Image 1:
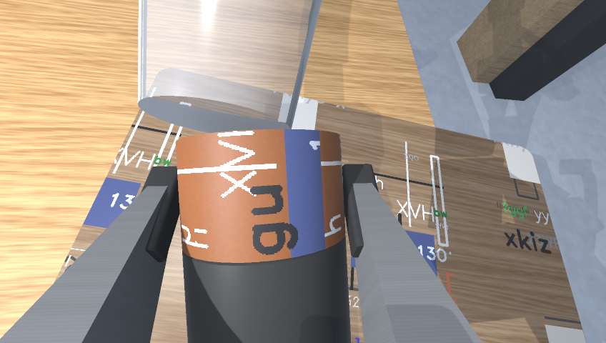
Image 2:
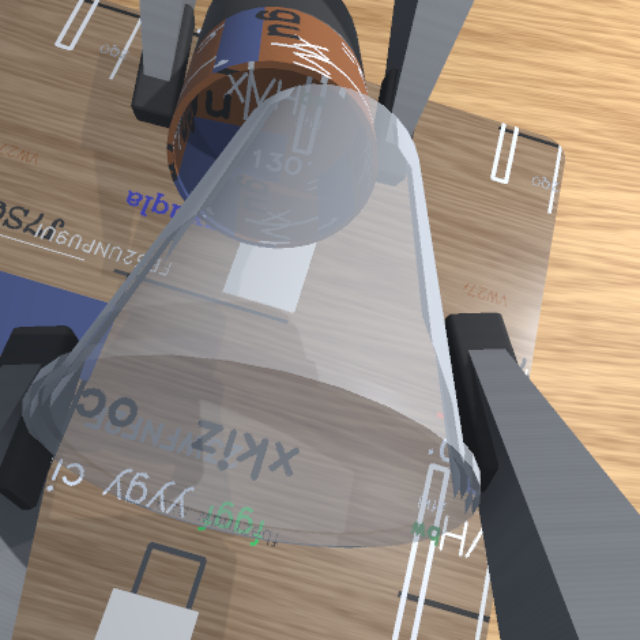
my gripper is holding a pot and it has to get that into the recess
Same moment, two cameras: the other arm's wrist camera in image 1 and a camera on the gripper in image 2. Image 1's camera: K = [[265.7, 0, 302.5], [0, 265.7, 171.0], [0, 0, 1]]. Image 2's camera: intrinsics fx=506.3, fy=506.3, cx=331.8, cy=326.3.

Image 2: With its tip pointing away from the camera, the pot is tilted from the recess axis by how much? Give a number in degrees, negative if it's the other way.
-3
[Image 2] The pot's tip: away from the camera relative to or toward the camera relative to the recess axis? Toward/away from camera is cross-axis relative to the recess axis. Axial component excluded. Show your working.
Image 2: tip at [326, 175], recess at [274, 169]
Image 1: tip at [220, 122], recess at [261, 141]
Let g be the gap along the axis, d the offset away from image 2's camera, and s the offset to the right in image 2
s ≈ 12.2 mm
In image 2 it looks 0.2 mm out along the axis: 0.54 g + 0.84 d - 0.07 s = 0.2
In image 1 it looks 6.1 mm out along the axis: 0.99 g - 0.11 d + 0.01 s = 6.1
Solving: g = 5.8 mm, d = -2.5 mm
Answer: toward
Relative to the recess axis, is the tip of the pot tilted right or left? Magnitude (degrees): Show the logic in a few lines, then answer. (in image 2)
Tip at [326, 175]
50 mm back along its center line: [284, 352]
If it were straight, that would be at [336, 347]
The difference has a component of 52.2 px left
At about 5.93 px/mm, that's 52.2 / 5.93 = 8.8 mm
Its back end leans asin(8.8 / 50) = 10° that way, so its tip points right
Answer: 10° right
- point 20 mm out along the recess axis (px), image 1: [258, 78]
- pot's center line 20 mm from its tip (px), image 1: [228, 58]
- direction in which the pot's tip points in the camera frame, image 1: [-0.10, 0.99, -0.08]
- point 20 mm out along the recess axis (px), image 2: [271, 222]
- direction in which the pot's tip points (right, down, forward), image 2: [0.14, -0.78, 0.61]
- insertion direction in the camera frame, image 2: [-0.04, -0.77, 0.64]
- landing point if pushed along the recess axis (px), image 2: [326, 161]
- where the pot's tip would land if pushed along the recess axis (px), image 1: [221, 141]
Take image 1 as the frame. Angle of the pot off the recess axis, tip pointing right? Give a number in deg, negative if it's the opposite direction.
-10
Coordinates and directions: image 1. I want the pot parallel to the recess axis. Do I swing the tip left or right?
right
